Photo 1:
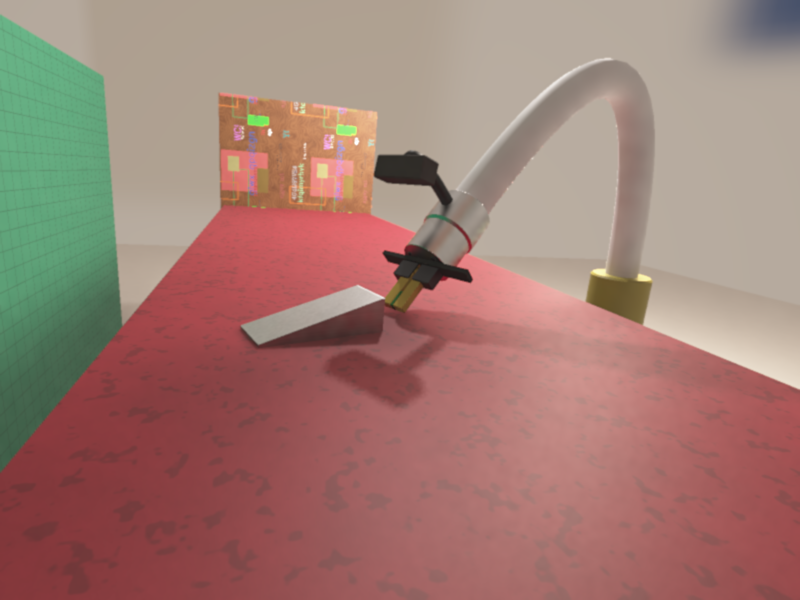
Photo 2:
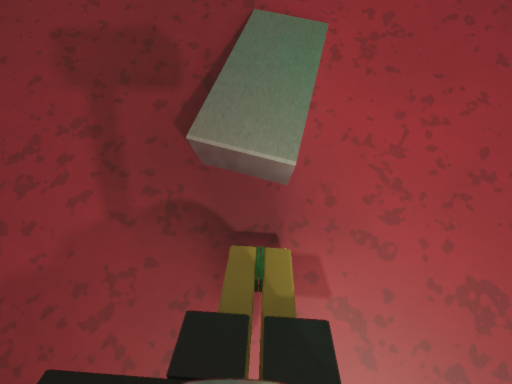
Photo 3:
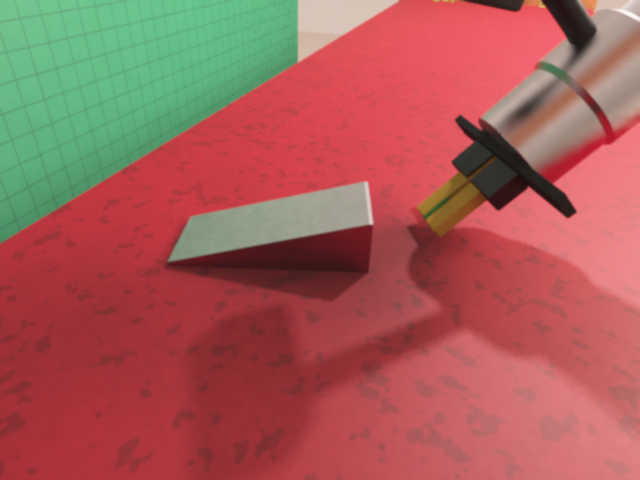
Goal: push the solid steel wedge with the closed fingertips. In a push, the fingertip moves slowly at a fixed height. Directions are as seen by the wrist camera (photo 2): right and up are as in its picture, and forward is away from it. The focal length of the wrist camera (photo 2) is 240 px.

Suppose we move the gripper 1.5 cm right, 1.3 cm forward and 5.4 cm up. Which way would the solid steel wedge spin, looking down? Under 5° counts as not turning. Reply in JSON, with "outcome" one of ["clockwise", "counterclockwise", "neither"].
{"outcome": "counterclockwise"}

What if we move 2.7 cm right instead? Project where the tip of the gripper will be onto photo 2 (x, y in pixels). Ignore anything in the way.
(313, 252)
